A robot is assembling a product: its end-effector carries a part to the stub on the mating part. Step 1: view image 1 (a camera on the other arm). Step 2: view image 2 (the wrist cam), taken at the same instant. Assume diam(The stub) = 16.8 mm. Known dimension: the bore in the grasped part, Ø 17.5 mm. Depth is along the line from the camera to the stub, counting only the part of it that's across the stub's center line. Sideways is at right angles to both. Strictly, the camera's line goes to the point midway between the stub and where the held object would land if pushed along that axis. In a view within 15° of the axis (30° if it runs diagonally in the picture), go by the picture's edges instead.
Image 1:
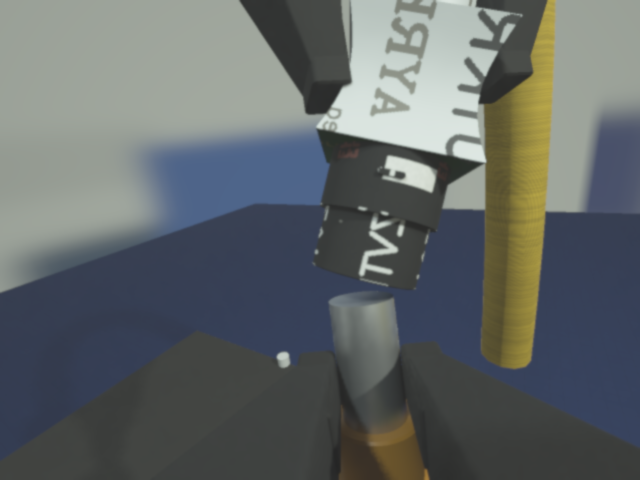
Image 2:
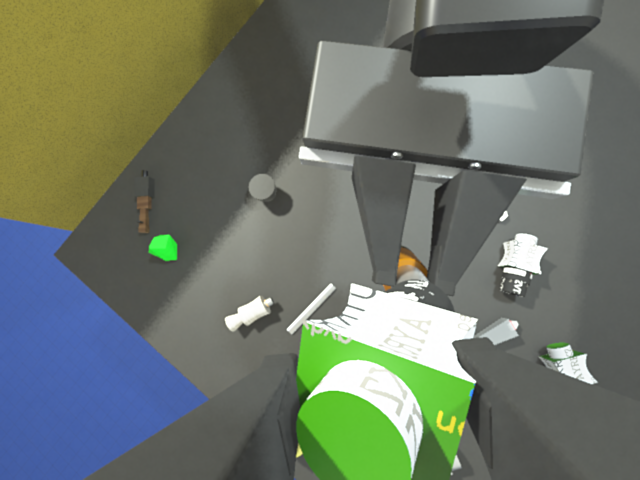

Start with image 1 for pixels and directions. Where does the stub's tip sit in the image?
(360, 298)

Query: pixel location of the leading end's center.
(362, 275)

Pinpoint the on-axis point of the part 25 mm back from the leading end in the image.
(384, 184)

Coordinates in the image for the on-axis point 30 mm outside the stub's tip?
(346, 183)

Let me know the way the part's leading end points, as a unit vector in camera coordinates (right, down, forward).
[-0.23, 0.97, 0.01]

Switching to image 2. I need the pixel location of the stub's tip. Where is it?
(419, 302)

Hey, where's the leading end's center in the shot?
(417, 313)

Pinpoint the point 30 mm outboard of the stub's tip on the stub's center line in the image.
(438, 336)

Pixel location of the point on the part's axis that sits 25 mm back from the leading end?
(404, 340)

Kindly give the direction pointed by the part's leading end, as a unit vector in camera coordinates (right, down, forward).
[0.44, -0.15, 0.88]

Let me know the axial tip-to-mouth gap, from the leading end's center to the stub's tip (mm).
5.5

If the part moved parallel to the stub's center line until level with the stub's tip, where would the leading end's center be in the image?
(414, 308)

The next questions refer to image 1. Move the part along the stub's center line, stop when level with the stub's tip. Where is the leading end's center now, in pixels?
(365, 295)

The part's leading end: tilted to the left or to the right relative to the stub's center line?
Left

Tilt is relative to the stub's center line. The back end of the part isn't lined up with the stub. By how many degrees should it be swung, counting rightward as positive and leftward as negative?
-21°

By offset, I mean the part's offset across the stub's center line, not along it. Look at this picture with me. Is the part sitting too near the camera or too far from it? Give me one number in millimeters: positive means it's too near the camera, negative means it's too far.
-2.6 mm

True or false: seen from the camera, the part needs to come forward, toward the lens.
True

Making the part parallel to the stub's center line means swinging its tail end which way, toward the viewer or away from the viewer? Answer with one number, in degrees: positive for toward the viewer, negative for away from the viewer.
+3

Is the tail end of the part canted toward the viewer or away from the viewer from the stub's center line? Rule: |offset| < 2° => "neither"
Away
